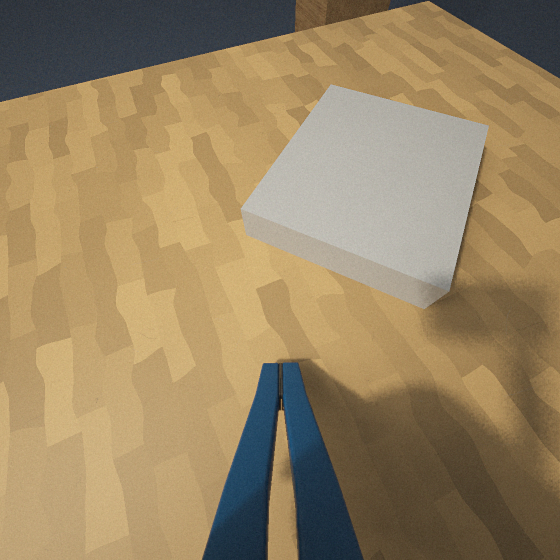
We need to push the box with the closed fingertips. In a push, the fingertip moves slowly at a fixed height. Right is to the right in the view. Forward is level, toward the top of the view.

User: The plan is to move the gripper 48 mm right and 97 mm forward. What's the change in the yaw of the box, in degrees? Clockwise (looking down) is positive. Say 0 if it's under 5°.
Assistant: 0

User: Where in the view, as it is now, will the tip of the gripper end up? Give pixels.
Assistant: (351, 218)

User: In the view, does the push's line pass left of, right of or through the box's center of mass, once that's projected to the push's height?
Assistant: Through it
